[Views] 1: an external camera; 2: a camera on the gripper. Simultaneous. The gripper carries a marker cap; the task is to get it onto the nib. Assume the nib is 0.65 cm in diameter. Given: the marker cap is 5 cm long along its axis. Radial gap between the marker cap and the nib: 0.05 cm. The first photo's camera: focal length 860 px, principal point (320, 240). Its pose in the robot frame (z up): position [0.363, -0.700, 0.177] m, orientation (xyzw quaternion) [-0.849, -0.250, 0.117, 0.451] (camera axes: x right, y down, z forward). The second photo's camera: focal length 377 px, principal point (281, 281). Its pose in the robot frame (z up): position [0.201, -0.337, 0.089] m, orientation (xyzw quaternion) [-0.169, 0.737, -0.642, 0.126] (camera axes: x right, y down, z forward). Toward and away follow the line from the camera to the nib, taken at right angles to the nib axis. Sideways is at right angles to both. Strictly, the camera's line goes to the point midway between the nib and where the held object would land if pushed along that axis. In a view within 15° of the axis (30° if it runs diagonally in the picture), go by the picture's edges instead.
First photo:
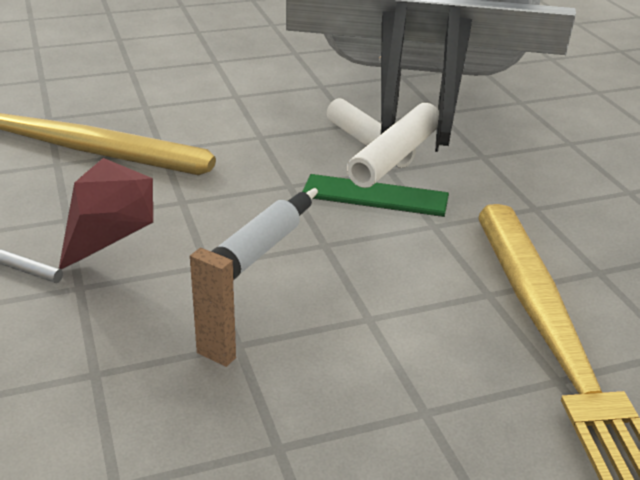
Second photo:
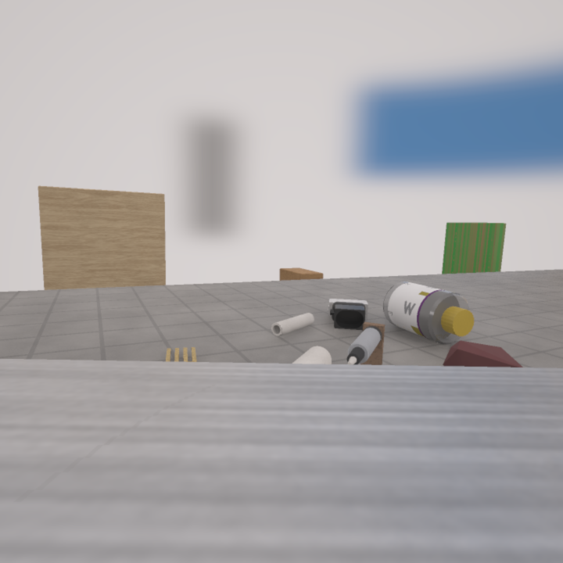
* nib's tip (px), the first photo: (315, 191)
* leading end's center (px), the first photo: (361, 172)
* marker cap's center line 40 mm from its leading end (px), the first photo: (415, 127)
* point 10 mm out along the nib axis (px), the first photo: (331, 178)
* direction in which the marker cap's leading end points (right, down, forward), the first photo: [-0.53, 0.47, -0.71]
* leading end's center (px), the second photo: (318, 359)
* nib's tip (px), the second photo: (349, 364)
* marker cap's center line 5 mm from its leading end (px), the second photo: (314, 362)
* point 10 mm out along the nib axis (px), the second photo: (343, 372)
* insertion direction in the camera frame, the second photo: [0.41, -0.12, 0.90]
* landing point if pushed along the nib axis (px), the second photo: (327, 350)
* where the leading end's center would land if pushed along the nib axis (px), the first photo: (342, 188)
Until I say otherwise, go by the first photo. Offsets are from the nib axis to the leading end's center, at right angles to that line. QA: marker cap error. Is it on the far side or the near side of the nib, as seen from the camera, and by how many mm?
Near side, 10.0 mm
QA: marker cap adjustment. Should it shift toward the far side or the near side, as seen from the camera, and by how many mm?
Far side, 10.0 mm
